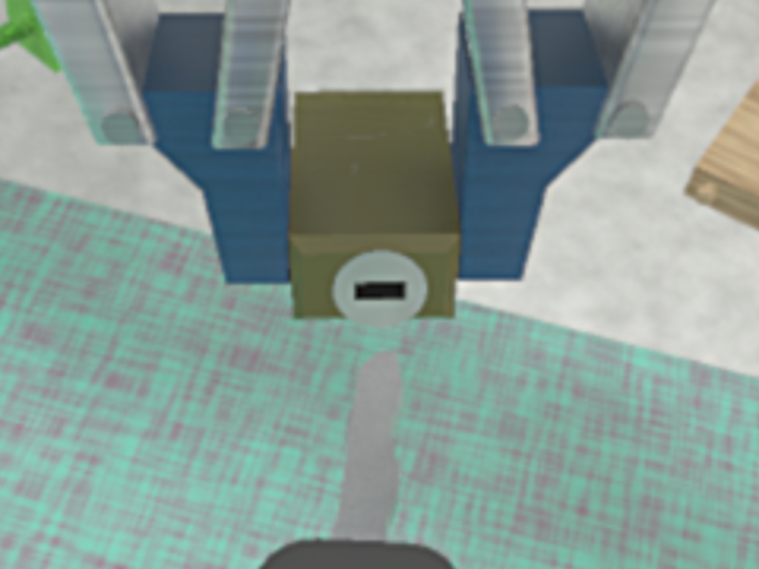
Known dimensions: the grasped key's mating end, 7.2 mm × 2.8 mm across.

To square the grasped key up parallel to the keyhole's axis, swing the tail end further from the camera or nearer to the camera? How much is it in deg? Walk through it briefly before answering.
If it were straight, the grasped key would be seen about 40° from end-on
It's seen about 47° from end-on
Its tail end leans 47 - 40 = 7° further from the camera, so its tip points nearer to the camera
Answer: 7 degrees nearer
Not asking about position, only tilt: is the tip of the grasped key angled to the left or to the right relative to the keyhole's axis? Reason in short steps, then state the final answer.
Tip at (388, 358)
30 mm back along its center line: (364, 541)
If it were straight, that would be at (396, 522)
The difference has a component of 33.1 px to the left
At about 8.32 px/mm, that's 33.1 / 8.32 = 4.0 mm
Its tail end leans asin(4.0 / 30) = 8° that way, so its tip points to the right
Answer: right
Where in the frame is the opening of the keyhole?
(380, 290)
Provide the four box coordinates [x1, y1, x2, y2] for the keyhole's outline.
[353, 281, 406, 299]
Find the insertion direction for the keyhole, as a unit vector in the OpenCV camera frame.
[-0.01, -0.76, 0.64]
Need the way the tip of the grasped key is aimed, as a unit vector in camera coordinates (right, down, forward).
[0.11, -0.84, 0.53]
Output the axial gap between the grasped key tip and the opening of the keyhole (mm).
13.4
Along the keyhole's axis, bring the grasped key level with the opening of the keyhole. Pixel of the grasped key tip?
(385, 296)
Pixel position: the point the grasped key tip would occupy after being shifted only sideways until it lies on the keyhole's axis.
(382, 352)
